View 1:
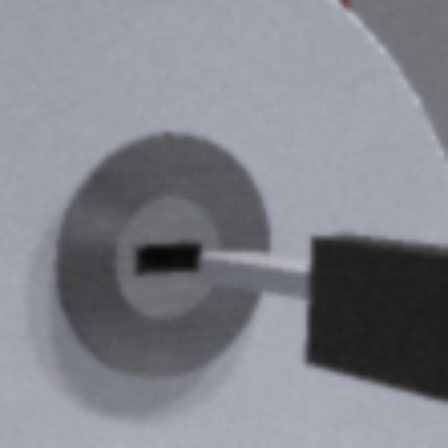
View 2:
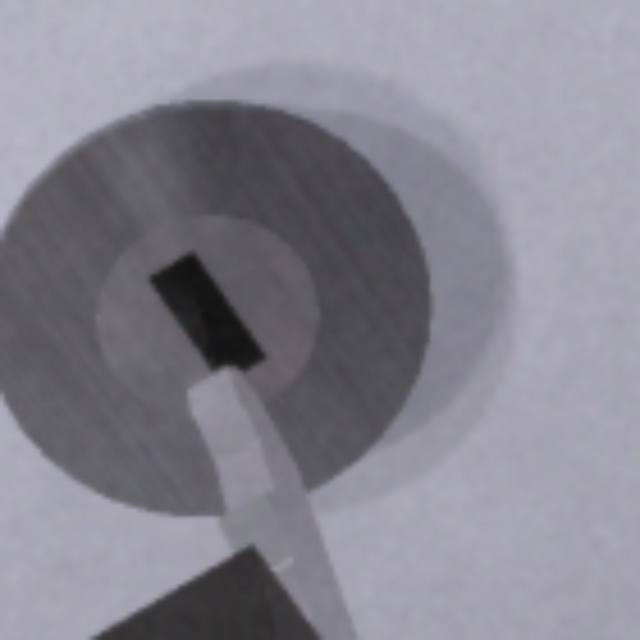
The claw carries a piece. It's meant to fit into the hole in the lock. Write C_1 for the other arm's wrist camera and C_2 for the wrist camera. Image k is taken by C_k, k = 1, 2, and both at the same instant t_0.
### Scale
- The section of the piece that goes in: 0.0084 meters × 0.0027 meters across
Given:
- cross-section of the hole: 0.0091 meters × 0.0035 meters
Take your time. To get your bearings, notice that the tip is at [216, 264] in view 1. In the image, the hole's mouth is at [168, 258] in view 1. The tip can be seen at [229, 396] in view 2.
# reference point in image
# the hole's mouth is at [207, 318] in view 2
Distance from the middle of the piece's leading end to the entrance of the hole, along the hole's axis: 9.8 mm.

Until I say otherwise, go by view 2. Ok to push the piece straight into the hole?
Yes. It's lined up and straight, so guide it straight in.
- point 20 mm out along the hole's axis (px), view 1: [269, 274]
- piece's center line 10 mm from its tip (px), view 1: [269, 272]
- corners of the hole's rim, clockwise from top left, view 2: [146, 278], [192, 249], [268, 358], [222, 385]
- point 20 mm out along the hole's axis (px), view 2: [263, 492]
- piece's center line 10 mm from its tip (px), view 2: [258, 492]
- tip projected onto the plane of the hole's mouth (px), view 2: [205, 319]
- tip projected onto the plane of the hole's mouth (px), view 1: [168, 256]
